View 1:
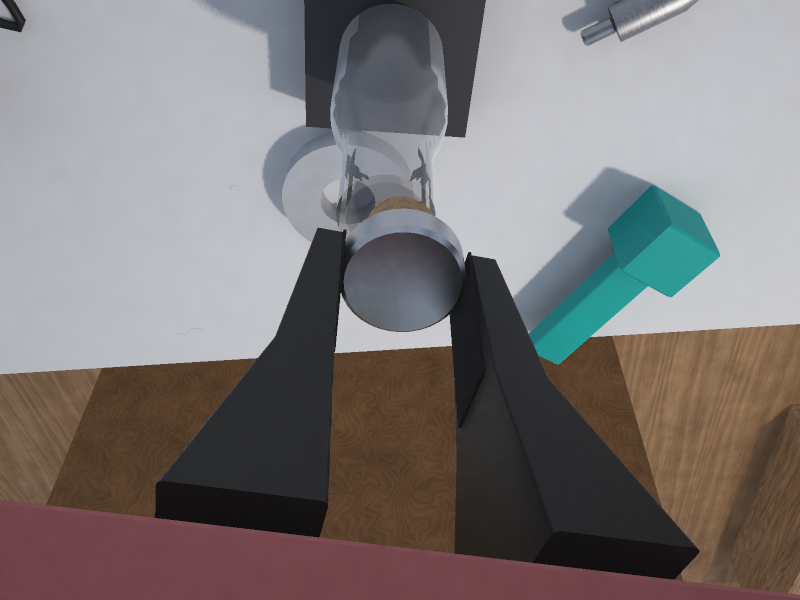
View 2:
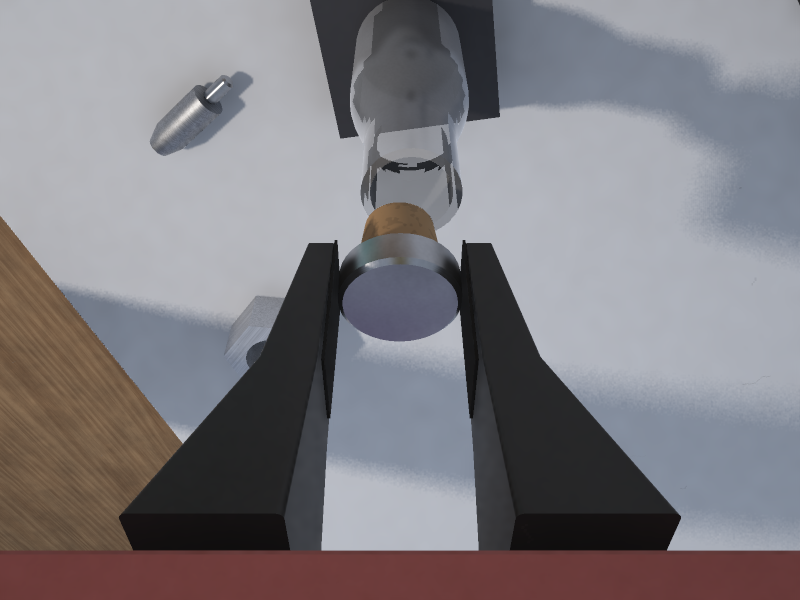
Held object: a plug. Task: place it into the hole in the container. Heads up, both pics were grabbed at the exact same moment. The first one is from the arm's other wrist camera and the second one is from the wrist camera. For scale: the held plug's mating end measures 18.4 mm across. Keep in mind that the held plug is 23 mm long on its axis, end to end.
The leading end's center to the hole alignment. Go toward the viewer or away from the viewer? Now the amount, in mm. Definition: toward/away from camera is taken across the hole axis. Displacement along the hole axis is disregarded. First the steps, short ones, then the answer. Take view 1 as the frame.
View 1: leading end at (400, 227), hole at (385, 216)
View 2: leading end at (399, 228), hole at (411, 194)
Let g be the gap along the axis, d the offset away from view 1's camera, and s the offset to the right in view 1
s ≈ 3.5 mm
In view 1 it looks 2.2 mm out along the axis: 0.59 g + 0.81 d - 0.01 s = 2.2
In view 2 it looks 7.7 mm out along the axis: 0.52 g - 0.84 d + 0.14 s = 7.7
Solving: g = 8.4 mm, d = -3.4 mm
Answer: away, 3.4 mm
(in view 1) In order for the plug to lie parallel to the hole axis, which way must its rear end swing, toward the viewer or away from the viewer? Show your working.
Leading end at (400, 227)
20 mm back along its center line: (402, 275)
If it were straight, that would be at (400, 286)
The difference has a component of 10.1 px toward the viewer
At about 3.68 px/mm, that's 10.1 / 3.68 = 2.7 mm
Its rear end leans asin(2.7 / 20) = 8° that way, so its leading end points away from the viewer
Answer: away
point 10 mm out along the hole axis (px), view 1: (384, 242)
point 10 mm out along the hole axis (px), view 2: (412, 217)
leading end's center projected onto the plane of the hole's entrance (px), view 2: (399, 208)
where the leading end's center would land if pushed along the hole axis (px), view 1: (401, 205)
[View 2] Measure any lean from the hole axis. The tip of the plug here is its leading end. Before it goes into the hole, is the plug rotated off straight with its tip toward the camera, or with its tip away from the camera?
It's rotated with its tip toward the camera.
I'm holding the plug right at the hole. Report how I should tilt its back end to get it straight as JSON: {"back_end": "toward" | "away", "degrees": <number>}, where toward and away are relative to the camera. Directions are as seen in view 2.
{"back_end": "toward", "degrees": 8}
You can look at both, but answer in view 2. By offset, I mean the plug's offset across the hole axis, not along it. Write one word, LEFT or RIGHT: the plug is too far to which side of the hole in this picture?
LEFT
